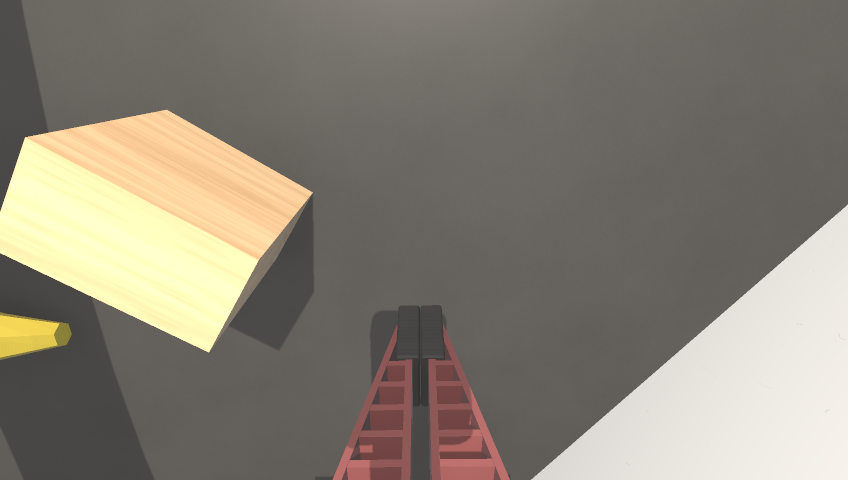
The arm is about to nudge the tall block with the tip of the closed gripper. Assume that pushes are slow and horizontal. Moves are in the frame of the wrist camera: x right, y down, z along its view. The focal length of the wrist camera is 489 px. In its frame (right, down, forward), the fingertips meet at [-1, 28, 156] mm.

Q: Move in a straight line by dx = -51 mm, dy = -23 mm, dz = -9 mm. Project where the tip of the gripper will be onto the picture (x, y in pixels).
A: [250, 258]

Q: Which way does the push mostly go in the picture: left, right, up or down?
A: left

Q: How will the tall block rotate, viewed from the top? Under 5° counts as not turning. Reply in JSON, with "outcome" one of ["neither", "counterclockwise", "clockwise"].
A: {"outcome": "neither"}

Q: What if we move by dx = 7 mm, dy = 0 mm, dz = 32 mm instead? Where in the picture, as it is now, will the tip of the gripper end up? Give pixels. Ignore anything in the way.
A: [438, 313]

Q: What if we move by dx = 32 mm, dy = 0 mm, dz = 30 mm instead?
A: [504, 314]

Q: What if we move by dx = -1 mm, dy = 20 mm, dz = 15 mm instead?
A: [416, 377]

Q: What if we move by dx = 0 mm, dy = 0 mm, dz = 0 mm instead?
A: [421, 328]
